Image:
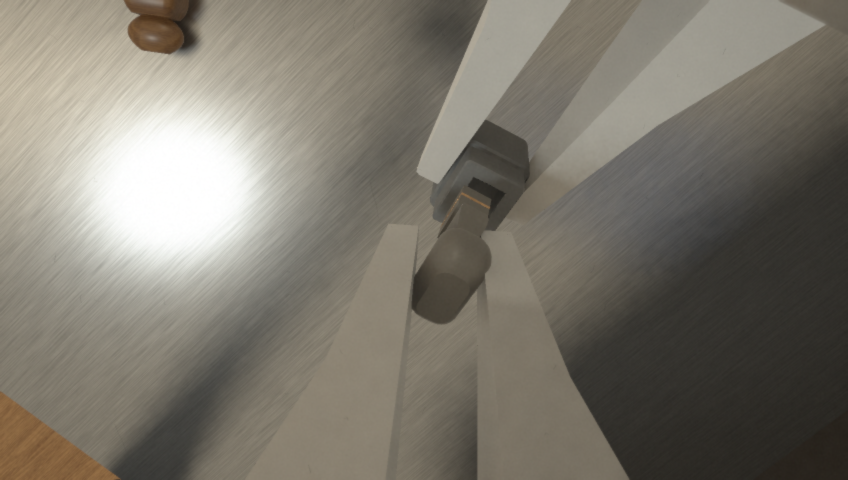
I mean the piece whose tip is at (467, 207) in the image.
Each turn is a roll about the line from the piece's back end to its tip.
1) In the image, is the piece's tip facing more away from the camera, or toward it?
Away
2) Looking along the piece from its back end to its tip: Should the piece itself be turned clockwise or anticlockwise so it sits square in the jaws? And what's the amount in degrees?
Anticlockwise, 23 degrees
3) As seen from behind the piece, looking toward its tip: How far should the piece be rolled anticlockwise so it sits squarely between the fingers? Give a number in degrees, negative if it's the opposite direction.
23
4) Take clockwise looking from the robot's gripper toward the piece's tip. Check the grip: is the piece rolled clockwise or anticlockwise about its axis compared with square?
Clockwise
